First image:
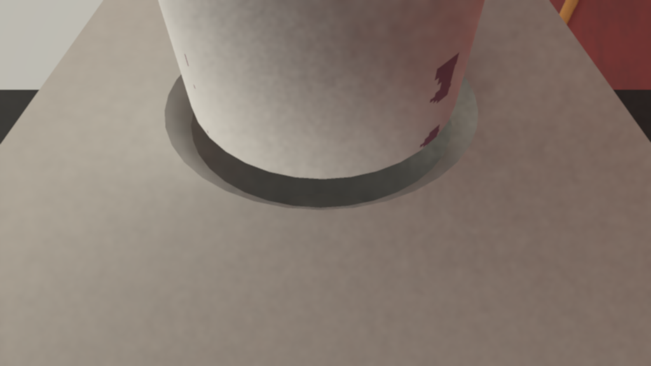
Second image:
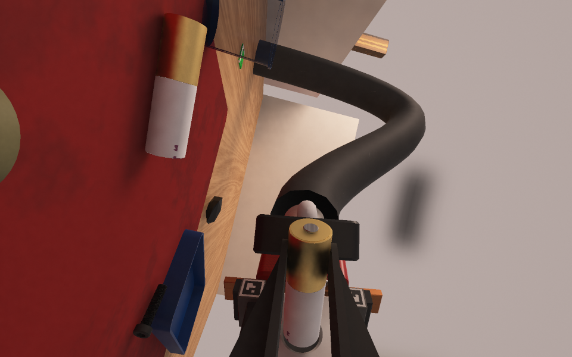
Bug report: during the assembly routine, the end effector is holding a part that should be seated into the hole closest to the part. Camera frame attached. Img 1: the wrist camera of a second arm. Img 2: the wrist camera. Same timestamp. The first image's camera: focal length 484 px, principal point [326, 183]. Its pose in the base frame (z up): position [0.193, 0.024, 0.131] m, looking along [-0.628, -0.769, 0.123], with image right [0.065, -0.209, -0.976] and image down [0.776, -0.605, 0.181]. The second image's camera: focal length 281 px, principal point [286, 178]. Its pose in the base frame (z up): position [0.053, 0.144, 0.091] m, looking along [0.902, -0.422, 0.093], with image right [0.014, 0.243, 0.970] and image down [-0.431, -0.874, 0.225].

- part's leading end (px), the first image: [323, 77]
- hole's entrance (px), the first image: [321, 94]
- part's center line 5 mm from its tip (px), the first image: [322, 23]
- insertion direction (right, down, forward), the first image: [0.00, 0.70, 0.72]
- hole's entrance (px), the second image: [301, 331]
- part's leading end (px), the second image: [301, 330]
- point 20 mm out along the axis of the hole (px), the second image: [303, 310]
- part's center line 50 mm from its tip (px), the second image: [307, 262]
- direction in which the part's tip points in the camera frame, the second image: [-0.04, 0.92, 0.40]
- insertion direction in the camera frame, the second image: [-0.03, 0.86, 0.51]
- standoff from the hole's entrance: 1.5 mm
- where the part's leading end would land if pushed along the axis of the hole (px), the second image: [301, 332]
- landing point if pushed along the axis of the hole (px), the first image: [323, 93]
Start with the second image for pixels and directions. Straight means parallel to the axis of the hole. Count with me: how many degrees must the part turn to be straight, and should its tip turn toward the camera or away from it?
7 degrees, away from the camera.
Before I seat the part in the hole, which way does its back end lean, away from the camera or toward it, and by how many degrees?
Away from the camera, by 7 degrees.
